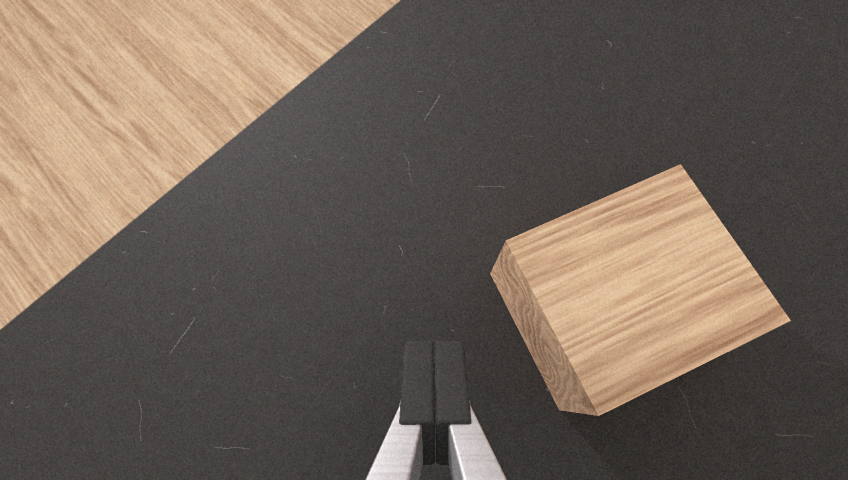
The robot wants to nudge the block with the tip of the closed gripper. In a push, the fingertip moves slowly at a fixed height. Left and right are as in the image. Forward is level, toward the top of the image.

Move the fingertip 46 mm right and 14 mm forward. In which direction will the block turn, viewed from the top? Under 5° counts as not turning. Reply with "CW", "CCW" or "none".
none

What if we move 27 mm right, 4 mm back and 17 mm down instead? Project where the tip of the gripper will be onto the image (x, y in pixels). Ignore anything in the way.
(507, 375)

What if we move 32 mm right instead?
(530, 360)

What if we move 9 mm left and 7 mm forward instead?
(406, 338)

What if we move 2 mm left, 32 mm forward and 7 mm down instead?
(428, 272)

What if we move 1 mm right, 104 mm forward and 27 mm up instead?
(436, 53)

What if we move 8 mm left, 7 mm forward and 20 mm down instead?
(413, 344)

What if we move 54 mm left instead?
(275, 361)
